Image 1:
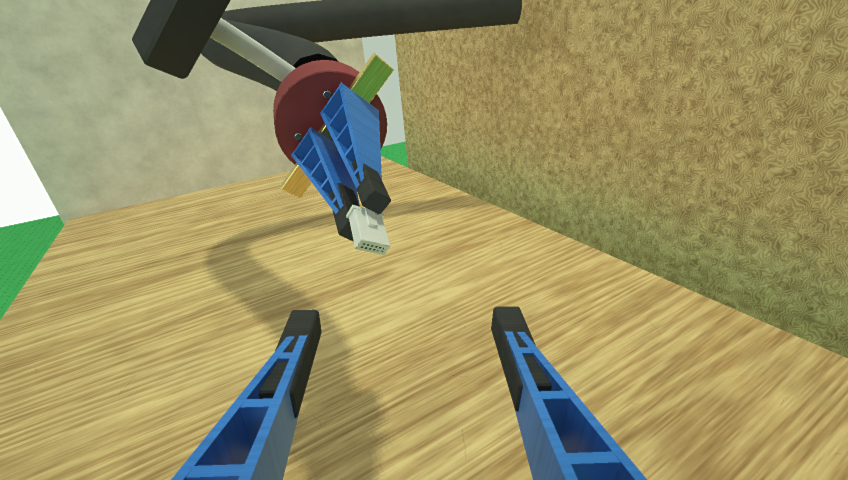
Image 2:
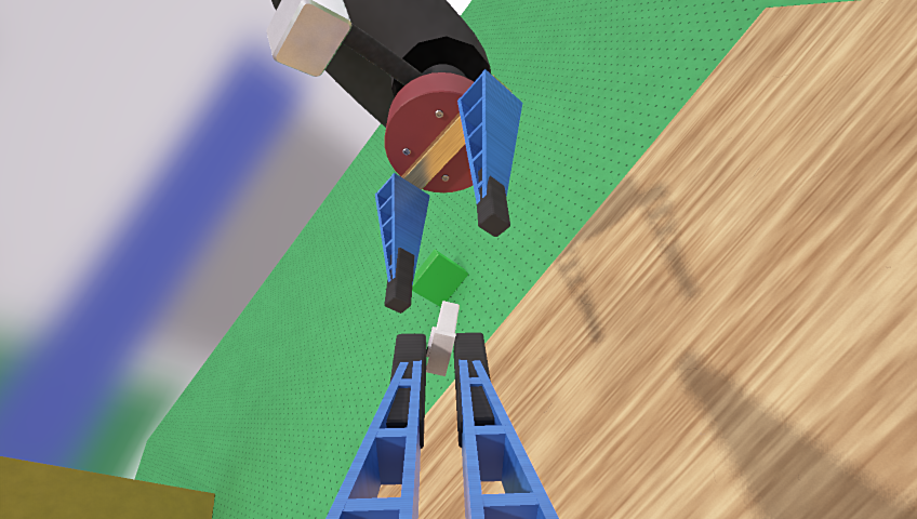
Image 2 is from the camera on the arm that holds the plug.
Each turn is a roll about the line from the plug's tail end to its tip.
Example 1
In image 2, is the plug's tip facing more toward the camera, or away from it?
away
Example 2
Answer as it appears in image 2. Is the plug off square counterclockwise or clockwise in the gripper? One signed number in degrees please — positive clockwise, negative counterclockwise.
11.4
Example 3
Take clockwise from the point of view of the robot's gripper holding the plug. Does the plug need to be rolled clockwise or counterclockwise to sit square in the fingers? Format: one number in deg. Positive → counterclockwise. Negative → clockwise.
11.4
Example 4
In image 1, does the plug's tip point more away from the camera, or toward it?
toward
